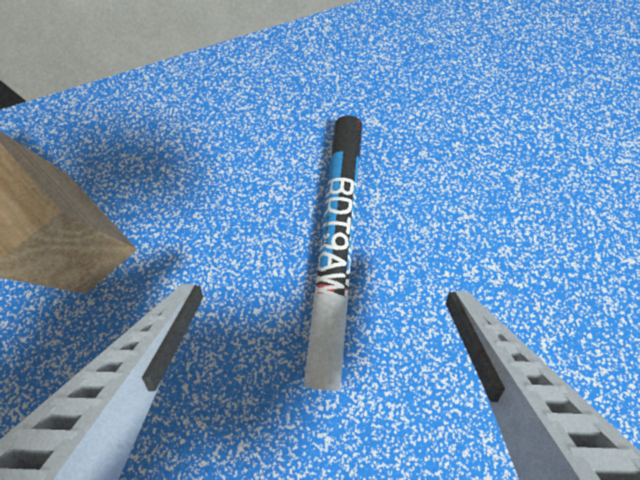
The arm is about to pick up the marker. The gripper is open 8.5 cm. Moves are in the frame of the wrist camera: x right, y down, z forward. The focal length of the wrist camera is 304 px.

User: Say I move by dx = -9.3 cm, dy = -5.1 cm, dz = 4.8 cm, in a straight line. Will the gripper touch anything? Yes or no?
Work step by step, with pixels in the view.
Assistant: Path of the gripper's tip: (323, 294) to (139, 176)
Height above the table: 5.0 cm to 2.1 cm
After 6.3 cm, a finger hits the block at (75, 219).
Answer: Yes

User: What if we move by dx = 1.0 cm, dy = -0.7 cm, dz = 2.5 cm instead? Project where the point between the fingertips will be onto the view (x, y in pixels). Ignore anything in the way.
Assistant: (346, 267)

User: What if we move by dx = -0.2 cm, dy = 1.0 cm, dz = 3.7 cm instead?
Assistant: (318, 300)

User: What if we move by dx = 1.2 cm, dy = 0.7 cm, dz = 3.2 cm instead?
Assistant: (348, 297)

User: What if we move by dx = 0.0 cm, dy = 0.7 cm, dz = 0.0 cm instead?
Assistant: (323, 314)
